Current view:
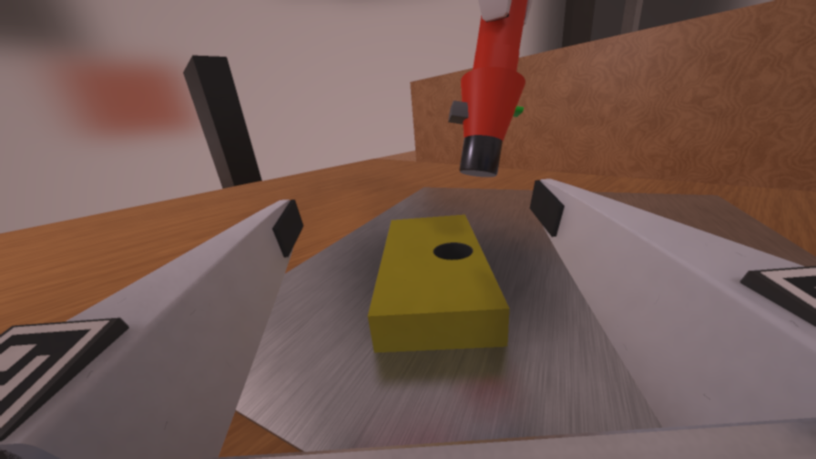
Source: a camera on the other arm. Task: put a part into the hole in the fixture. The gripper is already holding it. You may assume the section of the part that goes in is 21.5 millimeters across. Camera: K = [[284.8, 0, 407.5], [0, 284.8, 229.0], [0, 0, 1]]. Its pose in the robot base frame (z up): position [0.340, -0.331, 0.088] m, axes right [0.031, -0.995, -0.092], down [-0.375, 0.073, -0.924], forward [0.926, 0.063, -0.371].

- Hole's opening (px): [452, 250]
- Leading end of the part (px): [477, 173]
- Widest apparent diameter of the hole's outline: 38 px
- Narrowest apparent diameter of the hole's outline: 17 px
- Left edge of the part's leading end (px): [459, 171]
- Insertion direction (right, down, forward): [0.09, 0.92, 0.37]
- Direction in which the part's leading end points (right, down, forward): [-0.14, 0.99, 0.06]
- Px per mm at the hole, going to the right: 1.6
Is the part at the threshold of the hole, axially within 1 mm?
No
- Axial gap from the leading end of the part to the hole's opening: 45.9 mm
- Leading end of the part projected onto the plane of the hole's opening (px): [477, 246]
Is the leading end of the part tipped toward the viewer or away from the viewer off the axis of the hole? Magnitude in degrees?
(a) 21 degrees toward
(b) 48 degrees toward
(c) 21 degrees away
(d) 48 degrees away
a
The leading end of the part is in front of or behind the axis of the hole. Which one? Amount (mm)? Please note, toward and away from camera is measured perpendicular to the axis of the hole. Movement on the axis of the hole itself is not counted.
5.3 mm behind
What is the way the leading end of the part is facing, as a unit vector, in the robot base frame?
[-0.32, 0.22, -0.92]
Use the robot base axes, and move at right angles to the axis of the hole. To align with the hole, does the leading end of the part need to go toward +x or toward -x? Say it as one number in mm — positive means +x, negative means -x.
-3.0
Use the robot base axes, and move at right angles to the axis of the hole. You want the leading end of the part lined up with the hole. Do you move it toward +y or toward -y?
+y
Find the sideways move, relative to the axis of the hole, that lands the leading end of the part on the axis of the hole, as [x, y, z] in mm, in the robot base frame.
[-3.0, 16.0, 0.0]
